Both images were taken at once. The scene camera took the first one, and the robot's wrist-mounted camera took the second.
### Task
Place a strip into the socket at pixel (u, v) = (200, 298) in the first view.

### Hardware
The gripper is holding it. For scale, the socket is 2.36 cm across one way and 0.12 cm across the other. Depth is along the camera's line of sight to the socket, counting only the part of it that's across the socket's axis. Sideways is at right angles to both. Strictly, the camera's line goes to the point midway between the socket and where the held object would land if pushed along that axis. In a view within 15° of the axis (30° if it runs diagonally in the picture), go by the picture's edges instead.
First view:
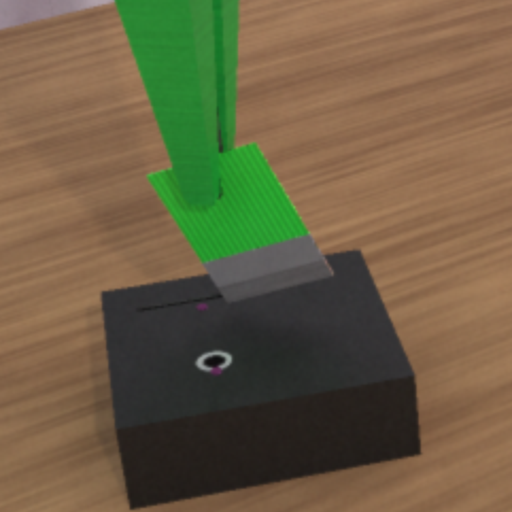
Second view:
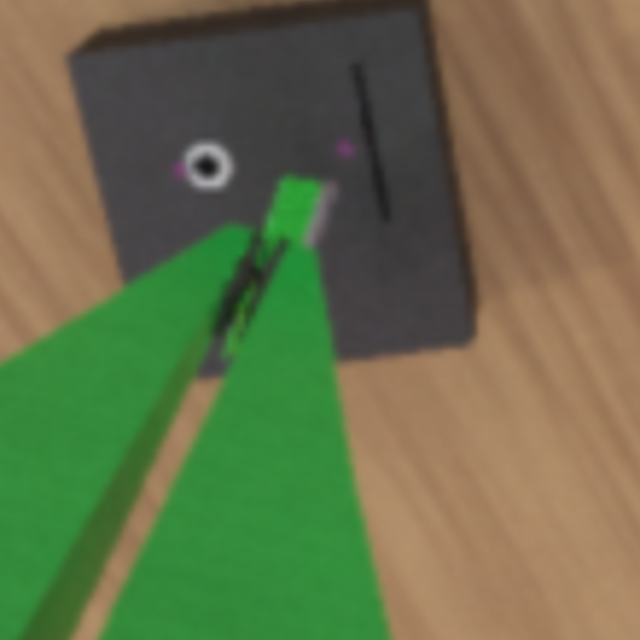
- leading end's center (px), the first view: (280, 288)
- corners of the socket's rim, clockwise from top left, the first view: (138, 307), (260, 287), (261, 290), (138, 310)
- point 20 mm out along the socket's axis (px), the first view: (186, 205)
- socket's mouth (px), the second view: (371, 144)
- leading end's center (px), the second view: (311, 261)
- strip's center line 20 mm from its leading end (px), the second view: (276, 264)
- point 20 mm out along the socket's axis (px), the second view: (353, 192)
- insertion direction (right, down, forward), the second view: [-0.01, -0.32, 0.95]
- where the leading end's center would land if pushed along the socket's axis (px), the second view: (316, 247)
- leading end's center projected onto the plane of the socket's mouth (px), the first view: (282, 312)
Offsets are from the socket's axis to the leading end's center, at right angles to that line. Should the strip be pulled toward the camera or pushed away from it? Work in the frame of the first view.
pushed
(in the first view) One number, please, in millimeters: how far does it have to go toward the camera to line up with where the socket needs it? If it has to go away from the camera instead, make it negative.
-9.7 mm
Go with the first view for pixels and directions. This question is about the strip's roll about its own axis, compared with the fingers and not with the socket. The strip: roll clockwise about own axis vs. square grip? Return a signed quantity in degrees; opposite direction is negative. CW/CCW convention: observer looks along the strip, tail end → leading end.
2
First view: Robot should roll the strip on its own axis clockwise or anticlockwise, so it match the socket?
anticlockwise
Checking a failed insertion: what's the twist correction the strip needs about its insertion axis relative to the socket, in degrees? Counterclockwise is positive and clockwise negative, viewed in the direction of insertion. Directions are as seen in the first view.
26°
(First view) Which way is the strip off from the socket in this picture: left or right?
right
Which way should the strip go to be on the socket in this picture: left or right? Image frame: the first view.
left
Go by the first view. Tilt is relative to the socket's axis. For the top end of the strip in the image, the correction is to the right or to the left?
right
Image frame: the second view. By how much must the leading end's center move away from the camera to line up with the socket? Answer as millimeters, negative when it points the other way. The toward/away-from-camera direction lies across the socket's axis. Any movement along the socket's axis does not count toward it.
-17.9
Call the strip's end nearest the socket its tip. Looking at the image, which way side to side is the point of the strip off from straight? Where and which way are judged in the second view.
Right
